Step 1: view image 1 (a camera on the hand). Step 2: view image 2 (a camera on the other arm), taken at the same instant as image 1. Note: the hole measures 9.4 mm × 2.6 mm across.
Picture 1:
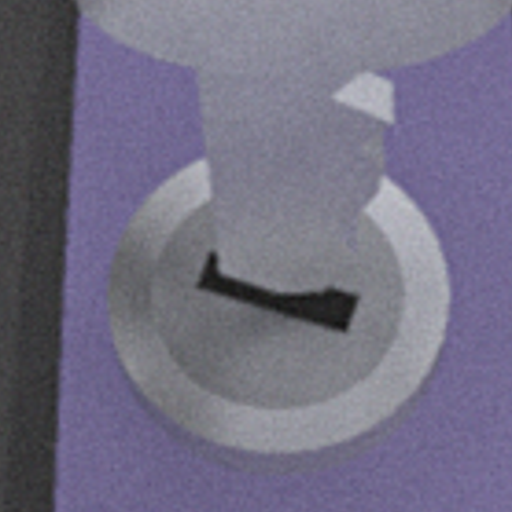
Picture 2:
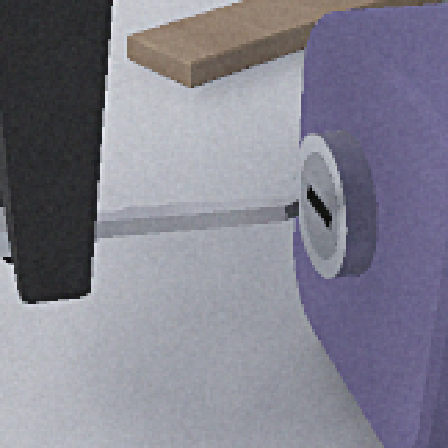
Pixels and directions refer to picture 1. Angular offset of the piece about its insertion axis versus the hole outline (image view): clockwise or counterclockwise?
counterclockwise

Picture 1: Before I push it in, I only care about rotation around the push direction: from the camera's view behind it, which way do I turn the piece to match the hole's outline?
Clockwise

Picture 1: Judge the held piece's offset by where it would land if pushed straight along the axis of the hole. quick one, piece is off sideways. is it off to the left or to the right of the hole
to the right

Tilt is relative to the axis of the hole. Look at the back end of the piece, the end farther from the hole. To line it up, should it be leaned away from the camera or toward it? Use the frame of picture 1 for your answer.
Away

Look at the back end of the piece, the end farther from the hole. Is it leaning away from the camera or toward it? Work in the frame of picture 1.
Toward it
